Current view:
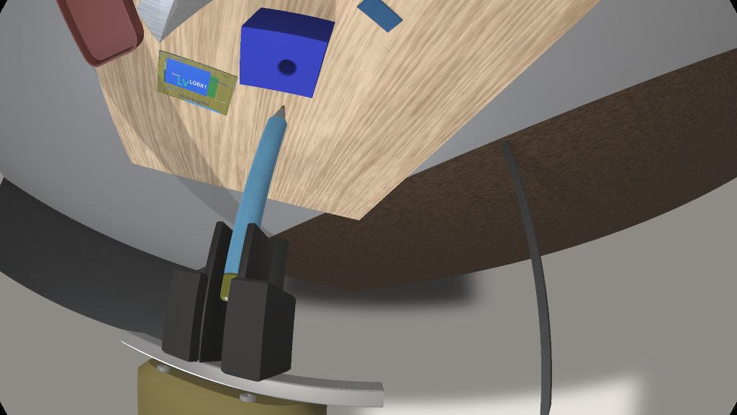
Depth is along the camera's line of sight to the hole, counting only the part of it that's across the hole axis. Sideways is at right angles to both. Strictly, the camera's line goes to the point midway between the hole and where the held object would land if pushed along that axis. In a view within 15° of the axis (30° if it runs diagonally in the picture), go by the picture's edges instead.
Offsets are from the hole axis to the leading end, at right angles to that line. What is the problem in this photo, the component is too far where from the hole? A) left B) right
B
